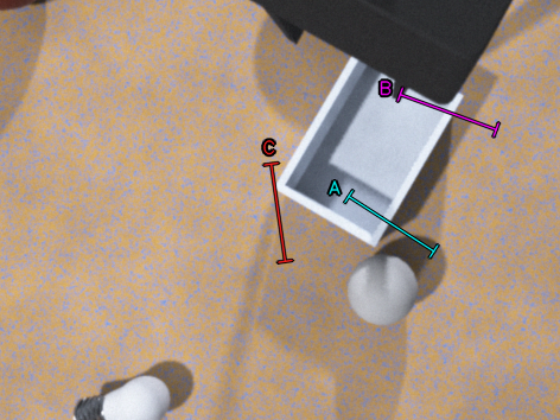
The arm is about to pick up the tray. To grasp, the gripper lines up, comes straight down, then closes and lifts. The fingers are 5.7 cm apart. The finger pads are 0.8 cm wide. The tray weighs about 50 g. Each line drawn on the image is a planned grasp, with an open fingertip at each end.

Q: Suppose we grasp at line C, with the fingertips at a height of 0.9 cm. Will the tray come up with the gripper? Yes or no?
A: No
